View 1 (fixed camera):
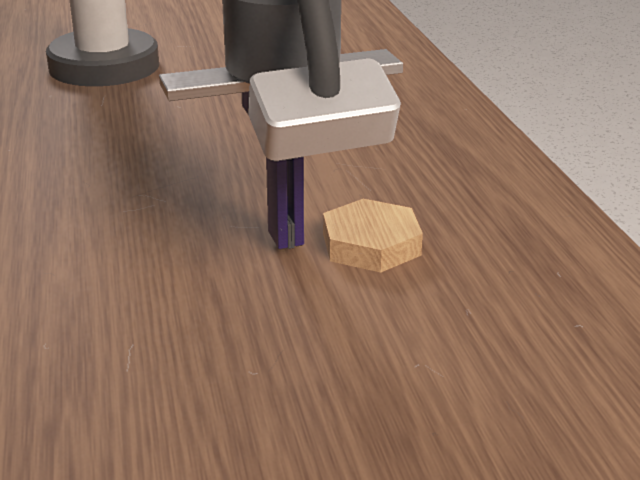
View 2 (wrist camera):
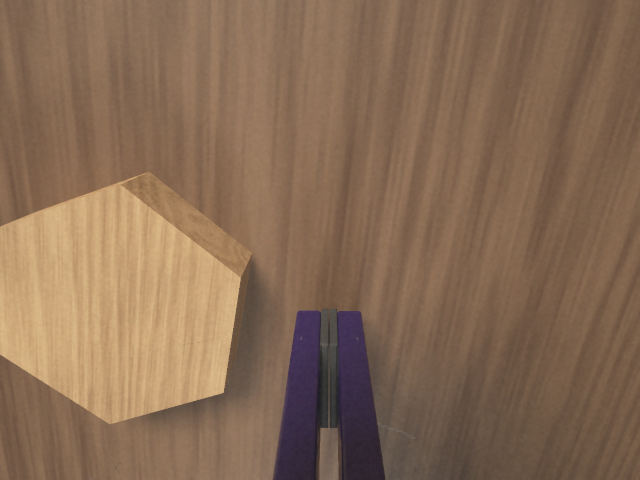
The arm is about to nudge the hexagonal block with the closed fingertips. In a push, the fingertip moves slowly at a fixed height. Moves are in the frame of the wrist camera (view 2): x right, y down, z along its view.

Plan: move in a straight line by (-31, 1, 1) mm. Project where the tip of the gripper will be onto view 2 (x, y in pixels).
(203, 350)

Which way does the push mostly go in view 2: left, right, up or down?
left

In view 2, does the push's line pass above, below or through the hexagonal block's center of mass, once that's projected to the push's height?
Below it

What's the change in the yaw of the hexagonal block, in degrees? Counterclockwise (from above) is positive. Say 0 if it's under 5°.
-8
